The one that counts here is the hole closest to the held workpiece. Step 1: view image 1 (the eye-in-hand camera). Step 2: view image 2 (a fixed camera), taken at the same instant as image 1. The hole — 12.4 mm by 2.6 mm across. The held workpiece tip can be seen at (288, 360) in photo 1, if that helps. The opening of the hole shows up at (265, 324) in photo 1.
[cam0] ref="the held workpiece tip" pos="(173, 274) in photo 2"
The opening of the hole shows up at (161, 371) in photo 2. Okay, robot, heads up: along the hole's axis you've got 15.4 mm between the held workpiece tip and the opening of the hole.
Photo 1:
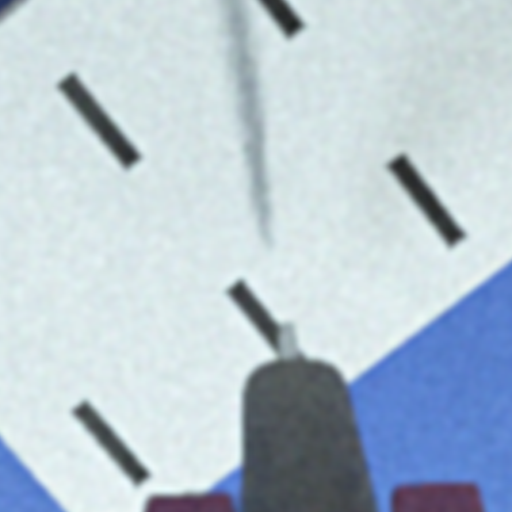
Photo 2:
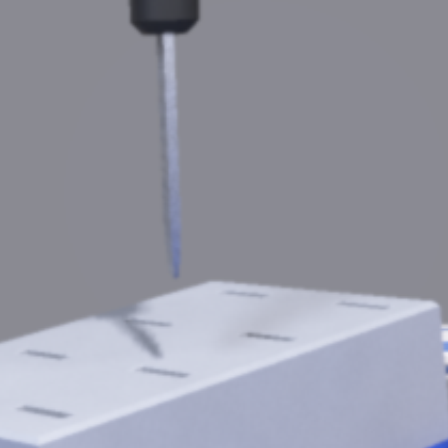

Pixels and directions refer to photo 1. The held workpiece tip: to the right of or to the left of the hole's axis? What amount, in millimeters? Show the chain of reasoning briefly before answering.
Tip at (288, 360), hole at (265, 324)
Gap along the axis ≈ 15.4 mm
Pushed straight in, it lands at (296, 327)
Its miss has a component of 30.2 px right
Scale that way ≈ 8.36 px/mm
Offset = 30.2 / 8.36 = 3.6 mm
Final answer: Right, 3.6 mm
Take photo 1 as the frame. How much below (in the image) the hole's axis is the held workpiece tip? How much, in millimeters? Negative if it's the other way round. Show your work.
Tip at (288, 360), hole at (265, 324)
Gap along the axis ≈ 15.4 mm
Pushed straight in, it lands at (296, 327)
Its miss has a component of 3.8 px toward the bottom of the picture
Scale that way ≈ 8.17 px/mm
Offset = 3.8 / 8.17 = 0.5 mm
Final answer: 0.5
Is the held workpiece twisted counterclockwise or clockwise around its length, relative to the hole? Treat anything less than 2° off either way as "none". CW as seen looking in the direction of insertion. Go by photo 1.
Clockwise
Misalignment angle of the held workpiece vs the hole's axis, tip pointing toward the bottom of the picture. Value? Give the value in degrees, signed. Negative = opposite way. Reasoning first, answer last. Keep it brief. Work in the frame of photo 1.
Tip at (288, 360)
50 mm back along its center line: (300, 470)
If it were straight, that would be at (255, 506)
The difference has a component of 35.0 px toward the top of the picture
At about 10.76 px/mm, that's 35.0 / 10.76 = 3.3 mm
Its rear end leans asin(3.3 / 50) = 4° that way, so its tip points toward the bottom of the picture
Final answer: 4
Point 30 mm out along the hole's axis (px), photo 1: (246, 392)
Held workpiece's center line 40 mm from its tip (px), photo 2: (164, 21)
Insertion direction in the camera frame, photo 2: [0.10, 0.98, 0.14]
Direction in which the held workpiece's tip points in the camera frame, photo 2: [0.03, 1.00, 0.07]
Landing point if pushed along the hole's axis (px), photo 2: (184, 368)
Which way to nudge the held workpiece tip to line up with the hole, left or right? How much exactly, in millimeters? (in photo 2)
Left, 3.6 mm
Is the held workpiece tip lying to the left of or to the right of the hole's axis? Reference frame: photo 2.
Right
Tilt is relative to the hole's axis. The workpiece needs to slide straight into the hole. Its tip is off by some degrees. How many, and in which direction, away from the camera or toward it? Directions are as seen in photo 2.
4 degrees, toward the camera.
